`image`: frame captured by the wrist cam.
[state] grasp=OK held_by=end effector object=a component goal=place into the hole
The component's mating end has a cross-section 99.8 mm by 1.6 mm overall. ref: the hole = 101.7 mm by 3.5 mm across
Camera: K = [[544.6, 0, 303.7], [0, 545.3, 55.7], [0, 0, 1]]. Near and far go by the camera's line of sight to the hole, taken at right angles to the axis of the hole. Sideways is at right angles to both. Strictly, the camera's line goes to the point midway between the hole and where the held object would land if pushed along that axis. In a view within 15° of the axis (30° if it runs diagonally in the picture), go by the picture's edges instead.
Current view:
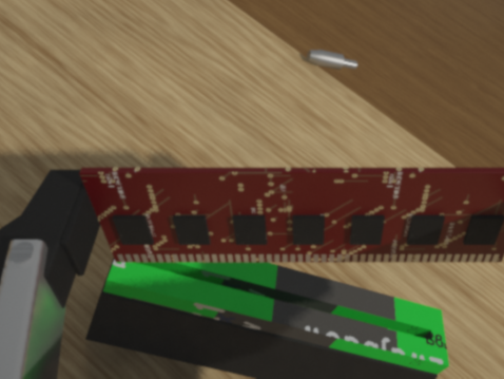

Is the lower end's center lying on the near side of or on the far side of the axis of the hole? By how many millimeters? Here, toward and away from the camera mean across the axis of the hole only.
Near side, 13.1 mm
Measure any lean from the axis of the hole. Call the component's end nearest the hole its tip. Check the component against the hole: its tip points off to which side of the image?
Right
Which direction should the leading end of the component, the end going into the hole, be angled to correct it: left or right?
left
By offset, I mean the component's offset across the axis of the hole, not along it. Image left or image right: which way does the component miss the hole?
Image left
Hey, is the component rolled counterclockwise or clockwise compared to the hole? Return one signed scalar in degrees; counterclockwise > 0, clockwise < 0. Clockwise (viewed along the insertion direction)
+3.6
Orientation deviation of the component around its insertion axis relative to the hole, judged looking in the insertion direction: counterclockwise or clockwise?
counterclockwise
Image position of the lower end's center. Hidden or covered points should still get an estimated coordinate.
(308, 260)
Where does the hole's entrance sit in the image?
(291, 298)
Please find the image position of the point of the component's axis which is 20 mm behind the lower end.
(308, 214)
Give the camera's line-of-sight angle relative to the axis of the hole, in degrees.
32.6°
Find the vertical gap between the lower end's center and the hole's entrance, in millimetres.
38.4 mm
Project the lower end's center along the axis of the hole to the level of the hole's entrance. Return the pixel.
(260, 321)
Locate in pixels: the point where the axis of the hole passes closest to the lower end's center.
(341, 236)
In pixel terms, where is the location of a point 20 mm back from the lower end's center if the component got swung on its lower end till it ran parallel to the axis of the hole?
(340, 219)
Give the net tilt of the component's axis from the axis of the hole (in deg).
21.9°
